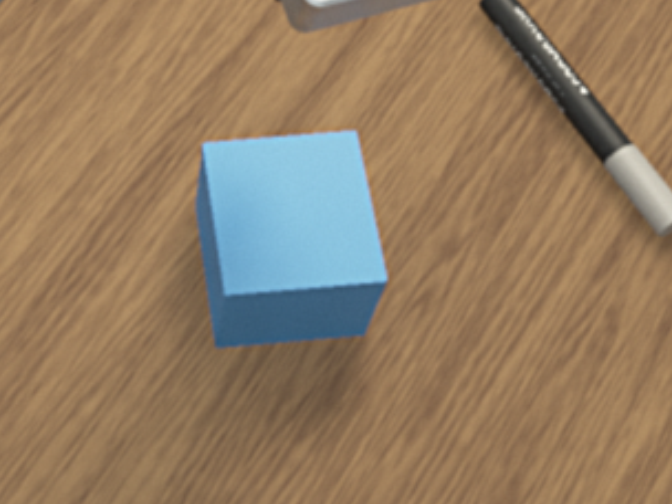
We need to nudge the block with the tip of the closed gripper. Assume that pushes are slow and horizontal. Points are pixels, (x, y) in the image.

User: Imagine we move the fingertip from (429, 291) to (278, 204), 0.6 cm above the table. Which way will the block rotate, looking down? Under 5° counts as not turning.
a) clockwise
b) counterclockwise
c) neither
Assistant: b
